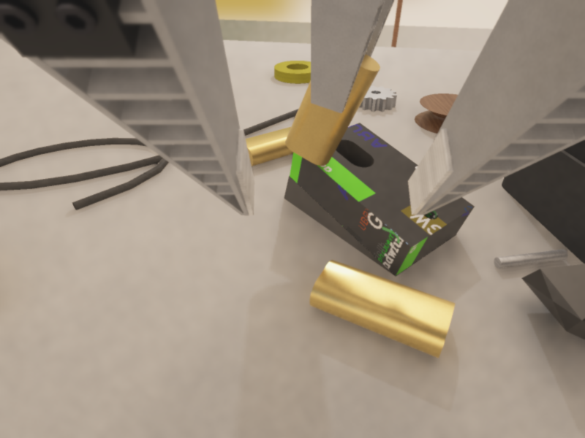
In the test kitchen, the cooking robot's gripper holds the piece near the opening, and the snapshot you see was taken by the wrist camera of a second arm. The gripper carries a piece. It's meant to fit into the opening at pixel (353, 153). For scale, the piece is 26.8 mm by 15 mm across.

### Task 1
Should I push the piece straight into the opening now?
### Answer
Not yet. Tilt the piece's rear end 12° left, pivoting on its tip. Twist it 29° clockwise, as seen from its rear end. Move the piece 25.4 mm right and 15.9 mm away from the camera. Then guide it straight in.
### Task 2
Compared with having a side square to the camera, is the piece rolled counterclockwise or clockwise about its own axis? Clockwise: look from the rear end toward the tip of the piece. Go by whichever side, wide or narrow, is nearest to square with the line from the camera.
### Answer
Clockwise
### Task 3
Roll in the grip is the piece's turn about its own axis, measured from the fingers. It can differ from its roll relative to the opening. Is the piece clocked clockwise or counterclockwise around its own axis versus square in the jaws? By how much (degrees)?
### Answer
0°
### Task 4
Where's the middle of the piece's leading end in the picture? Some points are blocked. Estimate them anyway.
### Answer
(307, 150)
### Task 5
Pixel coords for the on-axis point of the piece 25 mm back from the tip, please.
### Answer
(325, 113)
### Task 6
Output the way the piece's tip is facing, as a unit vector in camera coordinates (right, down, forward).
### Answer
[-0.33, 0.63, 0.70]
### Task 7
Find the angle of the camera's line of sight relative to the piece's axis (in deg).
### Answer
55°
